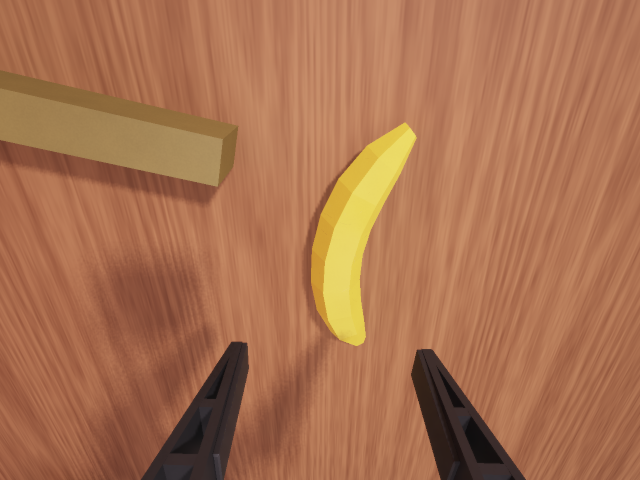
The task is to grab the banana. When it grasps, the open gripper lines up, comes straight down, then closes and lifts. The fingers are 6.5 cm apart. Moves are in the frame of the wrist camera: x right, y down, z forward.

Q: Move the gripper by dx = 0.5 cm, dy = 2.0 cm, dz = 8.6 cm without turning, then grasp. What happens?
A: It slips out of the fingers as they lift.

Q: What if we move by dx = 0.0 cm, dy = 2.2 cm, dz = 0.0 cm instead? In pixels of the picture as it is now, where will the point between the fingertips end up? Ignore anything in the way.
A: [331, 415]

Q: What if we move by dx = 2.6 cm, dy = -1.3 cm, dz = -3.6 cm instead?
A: [423, 356]
